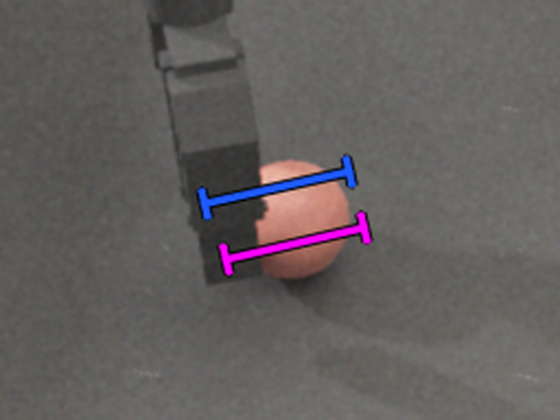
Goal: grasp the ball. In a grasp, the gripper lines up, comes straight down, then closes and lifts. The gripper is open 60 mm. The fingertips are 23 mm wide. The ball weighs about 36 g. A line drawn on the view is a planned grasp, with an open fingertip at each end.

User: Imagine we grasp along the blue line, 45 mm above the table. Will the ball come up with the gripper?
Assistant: No
